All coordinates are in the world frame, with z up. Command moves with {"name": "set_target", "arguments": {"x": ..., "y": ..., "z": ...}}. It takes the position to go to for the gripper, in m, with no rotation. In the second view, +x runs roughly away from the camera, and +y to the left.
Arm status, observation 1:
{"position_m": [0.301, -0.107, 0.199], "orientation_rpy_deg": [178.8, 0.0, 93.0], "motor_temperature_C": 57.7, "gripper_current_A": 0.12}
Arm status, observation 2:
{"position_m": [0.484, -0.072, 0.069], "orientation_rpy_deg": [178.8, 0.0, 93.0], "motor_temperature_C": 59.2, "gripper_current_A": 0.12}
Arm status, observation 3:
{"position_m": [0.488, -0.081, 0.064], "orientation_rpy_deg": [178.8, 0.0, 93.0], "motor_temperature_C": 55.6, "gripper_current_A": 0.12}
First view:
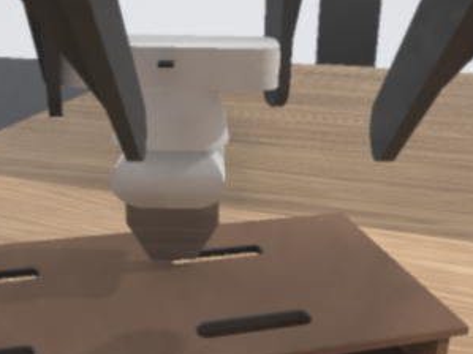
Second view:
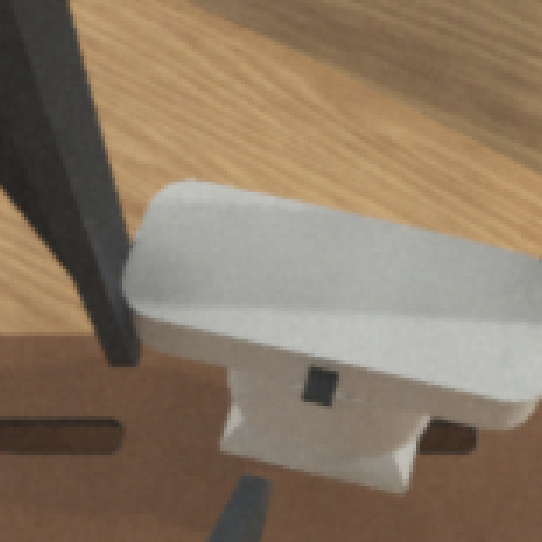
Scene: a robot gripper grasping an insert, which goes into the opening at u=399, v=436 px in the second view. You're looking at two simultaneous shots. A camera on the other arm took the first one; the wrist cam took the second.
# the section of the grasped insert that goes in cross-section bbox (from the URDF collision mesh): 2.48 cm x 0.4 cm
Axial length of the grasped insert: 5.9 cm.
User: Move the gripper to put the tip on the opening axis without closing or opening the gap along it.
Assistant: {"name": "set_target", "arguments": {"x": 0.491, "y": -0.094, "z": 0.064}}
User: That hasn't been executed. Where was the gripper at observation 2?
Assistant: [0.484, -0.072, 0.069]
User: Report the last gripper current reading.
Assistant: 0.12 A
